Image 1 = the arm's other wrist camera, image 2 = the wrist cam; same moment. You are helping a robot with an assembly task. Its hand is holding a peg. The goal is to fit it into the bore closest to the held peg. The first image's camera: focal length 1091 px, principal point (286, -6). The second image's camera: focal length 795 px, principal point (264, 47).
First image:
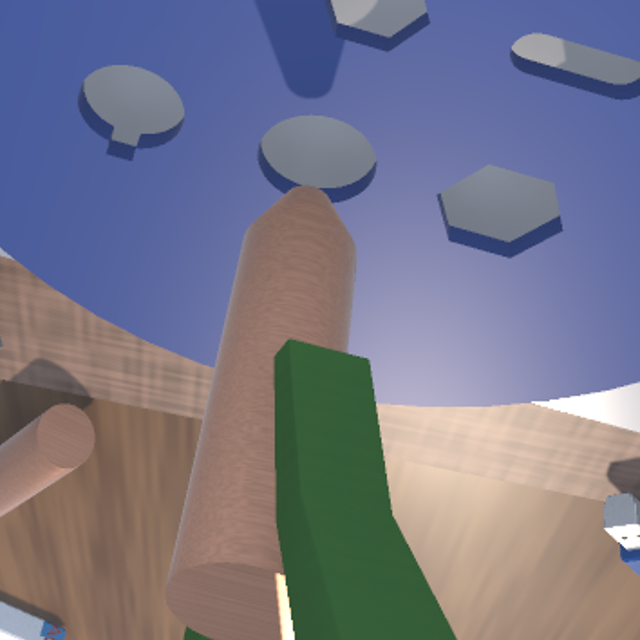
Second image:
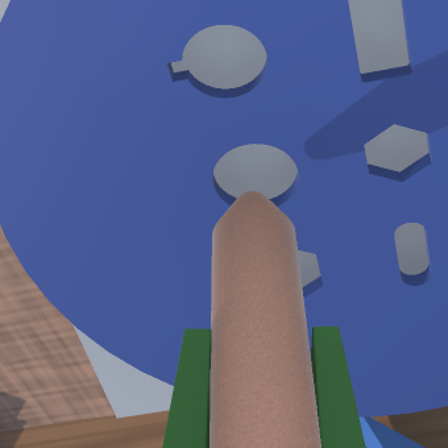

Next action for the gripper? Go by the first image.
It's lined up and straight, so guide it straight in.
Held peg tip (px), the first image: (307, 202)
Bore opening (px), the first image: (316, 160)
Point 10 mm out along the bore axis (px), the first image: (308, 211)
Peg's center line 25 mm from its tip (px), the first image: (283, 350)
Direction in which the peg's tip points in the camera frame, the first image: [0.13, -0.54, 0.83]
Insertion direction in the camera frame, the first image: [0.13, -0.57, 0.81]
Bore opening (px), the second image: (255, 178)
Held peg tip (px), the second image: (252, 204)
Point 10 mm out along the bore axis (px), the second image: (256, 212)
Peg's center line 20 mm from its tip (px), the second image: (256, 282)
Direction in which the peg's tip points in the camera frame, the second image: [-0.05, -0.49, 0.87]
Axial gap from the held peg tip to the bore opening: 8 mm
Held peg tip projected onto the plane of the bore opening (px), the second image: (251, 178)
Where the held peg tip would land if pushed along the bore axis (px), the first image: (313, 163)
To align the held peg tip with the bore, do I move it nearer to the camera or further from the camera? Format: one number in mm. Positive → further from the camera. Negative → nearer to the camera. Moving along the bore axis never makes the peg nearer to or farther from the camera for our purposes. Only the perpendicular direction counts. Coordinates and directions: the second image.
0
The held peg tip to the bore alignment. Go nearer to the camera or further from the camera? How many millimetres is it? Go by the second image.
0 mm
